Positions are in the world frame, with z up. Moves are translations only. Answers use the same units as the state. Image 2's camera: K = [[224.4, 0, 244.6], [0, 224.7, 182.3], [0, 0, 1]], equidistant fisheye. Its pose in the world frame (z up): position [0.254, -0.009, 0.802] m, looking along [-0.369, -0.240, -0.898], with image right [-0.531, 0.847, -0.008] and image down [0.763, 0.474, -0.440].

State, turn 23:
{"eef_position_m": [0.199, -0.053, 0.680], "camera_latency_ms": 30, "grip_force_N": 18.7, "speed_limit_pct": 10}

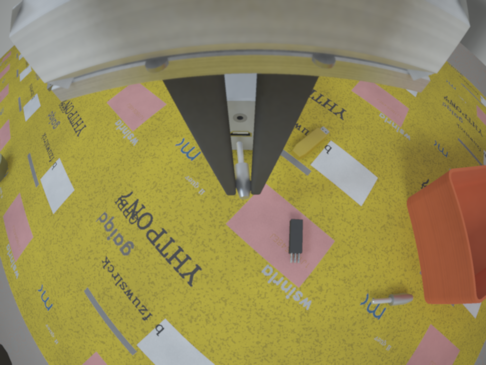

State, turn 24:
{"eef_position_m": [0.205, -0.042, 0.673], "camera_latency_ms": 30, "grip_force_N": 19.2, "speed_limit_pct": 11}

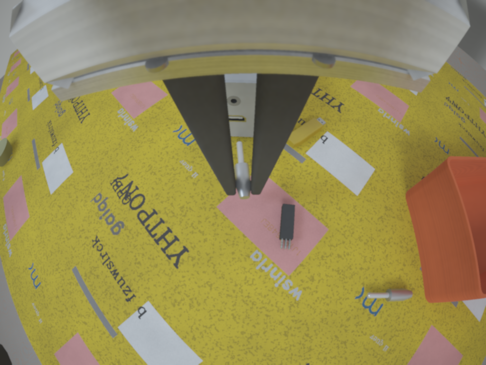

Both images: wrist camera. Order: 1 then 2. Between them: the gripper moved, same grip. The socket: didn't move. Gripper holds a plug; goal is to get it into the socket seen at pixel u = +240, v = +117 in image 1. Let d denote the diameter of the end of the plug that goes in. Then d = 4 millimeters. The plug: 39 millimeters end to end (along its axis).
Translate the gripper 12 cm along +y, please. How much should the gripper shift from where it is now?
[0.000, 0.120, 0.000]
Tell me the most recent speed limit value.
11%
